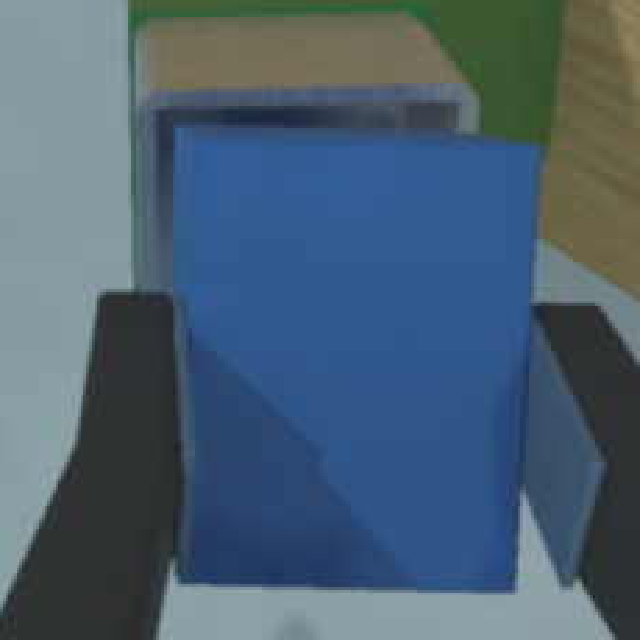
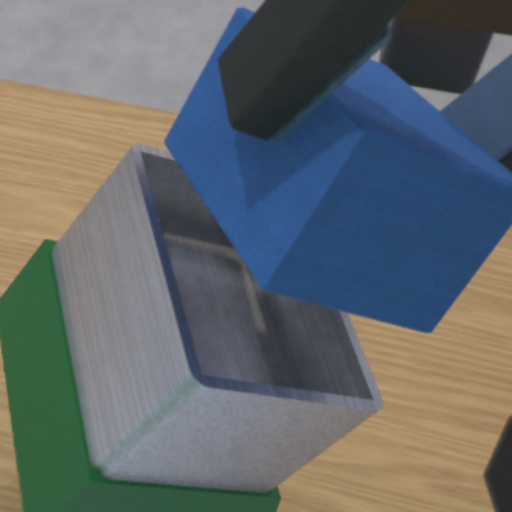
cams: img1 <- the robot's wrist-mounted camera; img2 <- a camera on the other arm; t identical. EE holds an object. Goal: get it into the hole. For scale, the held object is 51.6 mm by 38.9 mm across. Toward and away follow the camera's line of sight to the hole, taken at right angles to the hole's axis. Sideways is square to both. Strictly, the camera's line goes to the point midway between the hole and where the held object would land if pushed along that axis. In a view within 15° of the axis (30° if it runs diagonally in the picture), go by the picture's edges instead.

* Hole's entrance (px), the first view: [301, 282]
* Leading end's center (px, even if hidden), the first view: [311, 317]
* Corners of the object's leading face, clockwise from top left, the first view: [180, 129], [459, 136], [440, 501], [168, 493]
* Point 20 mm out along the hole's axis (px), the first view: [320, 351]
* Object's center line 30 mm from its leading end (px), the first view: [354, 366]
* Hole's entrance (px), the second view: [253, 271]
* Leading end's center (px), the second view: [287, 234]
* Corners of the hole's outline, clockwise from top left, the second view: [140, 151], [293, 191], [373, 400], [201, 374]
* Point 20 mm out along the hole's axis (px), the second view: [314, 210]
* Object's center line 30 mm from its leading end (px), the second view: [371, 102]
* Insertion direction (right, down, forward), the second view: [-0.47, 0.60, 0.64]
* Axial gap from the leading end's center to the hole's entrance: 11.8 mm
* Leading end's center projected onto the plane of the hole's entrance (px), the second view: [252, 269]
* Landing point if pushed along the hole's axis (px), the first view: [301, 278]
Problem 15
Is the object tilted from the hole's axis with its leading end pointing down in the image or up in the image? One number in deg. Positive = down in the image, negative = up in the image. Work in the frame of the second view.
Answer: +12.0
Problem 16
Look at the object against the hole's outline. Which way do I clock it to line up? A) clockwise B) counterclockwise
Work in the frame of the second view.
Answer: B
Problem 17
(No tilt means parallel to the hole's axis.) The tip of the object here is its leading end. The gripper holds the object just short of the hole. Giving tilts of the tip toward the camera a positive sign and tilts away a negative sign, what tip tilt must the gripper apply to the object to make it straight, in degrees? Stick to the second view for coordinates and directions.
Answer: -13.1°
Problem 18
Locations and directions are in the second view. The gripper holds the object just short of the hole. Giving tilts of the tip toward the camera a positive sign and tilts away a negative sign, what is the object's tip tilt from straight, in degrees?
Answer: +13.1°
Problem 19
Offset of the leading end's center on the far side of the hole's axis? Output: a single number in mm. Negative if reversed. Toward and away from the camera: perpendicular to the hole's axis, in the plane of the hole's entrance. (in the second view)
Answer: +0.4
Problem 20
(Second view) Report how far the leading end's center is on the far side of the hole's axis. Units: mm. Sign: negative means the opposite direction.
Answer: +0.4
